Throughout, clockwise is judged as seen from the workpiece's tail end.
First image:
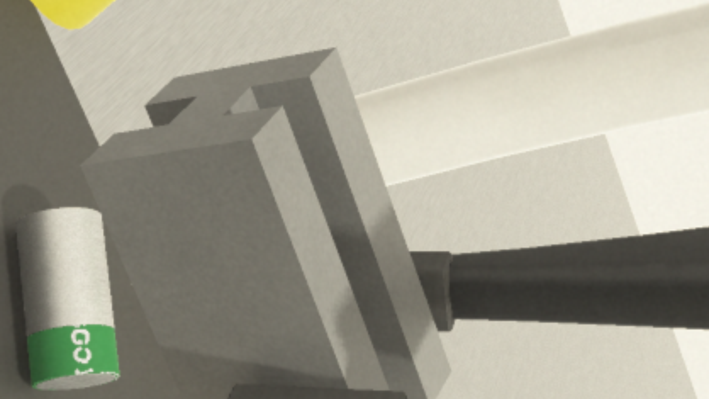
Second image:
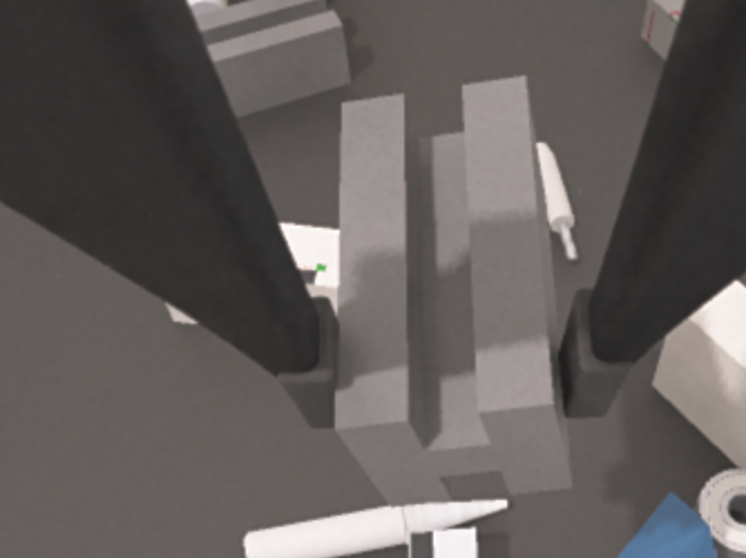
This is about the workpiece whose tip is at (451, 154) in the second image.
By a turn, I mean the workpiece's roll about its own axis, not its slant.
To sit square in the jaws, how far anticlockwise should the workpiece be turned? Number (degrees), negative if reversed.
-10
